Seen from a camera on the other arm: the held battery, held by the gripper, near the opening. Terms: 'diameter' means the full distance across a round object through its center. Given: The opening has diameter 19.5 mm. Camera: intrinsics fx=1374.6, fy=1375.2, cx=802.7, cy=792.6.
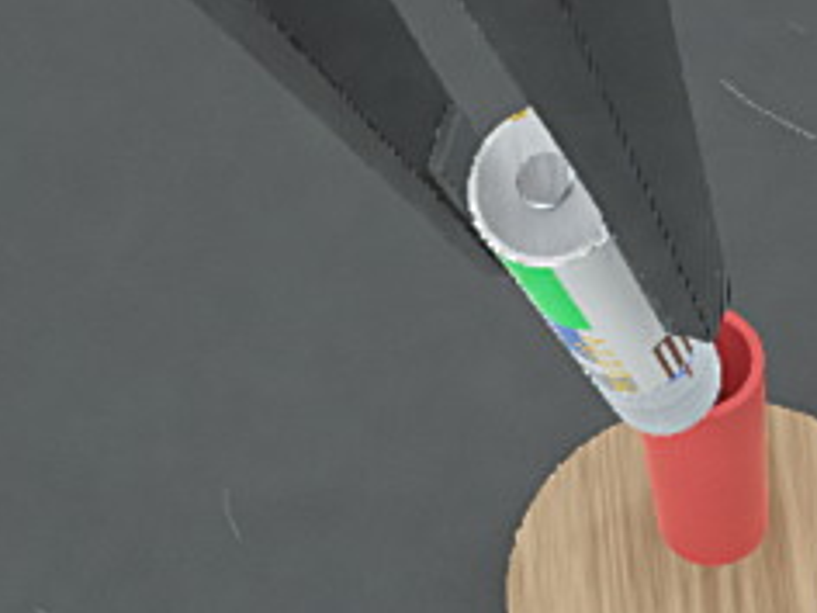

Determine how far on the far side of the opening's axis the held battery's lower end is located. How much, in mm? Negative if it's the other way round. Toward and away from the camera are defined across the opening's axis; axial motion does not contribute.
-13.7
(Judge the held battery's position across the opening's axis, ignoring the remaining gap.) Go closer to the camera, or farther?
Farther.
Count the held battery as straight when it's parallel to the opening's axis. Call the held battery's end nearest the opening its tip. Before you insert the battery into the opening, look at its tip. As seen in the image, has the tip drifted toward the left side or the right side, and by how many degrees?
The right side, 8.2 degrees
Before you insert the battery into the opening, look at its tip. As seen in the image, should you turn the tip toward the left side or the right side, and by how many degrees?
The left side, 8.2 degrees
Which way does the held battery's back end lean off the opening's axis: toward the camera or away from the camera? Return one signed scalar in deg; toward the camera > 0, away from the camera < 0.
15.3
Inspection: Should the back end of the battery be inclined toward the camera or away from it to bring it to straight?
The back end should be inclined 15.3° away from the camera.
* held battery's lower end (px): (663, 378)
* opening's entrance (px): (695, 360)
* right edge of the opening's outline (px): (751, 354)
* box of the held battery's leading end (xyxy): [607, 321, 720, 435]
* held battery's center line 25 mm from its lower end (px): (628, 319)
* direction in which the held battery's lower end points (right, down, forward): [0.10, 0.03, 0.99]
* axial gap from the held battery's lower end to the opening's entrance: 15.5 mm
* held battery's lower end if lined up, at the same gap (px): (689, 302)
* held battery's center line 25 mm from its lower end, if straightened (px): (647, 272)
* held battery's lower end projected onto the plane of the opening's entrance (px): (672, 433)
